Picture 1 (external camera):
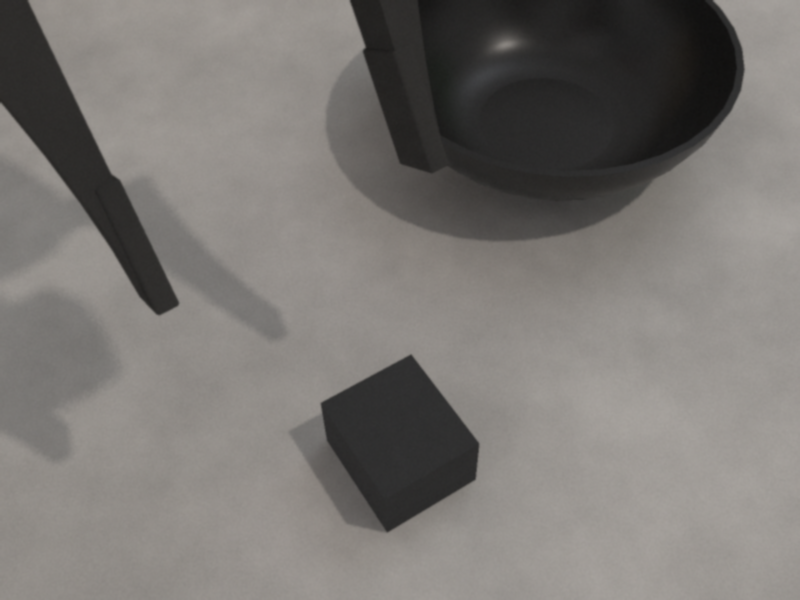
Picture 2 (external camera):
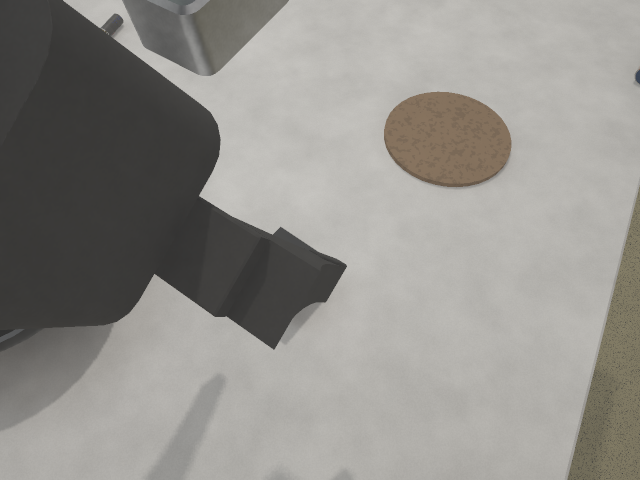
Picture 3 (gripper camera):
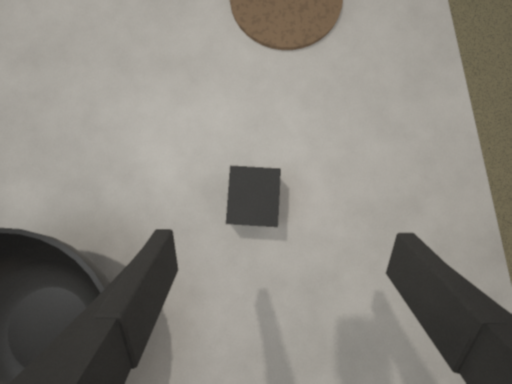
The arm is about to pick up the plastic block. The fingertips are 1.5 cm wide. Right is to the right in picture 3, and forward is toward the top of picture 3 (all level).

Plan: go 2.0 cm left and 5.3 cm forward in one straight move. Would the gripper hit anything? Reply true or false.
false
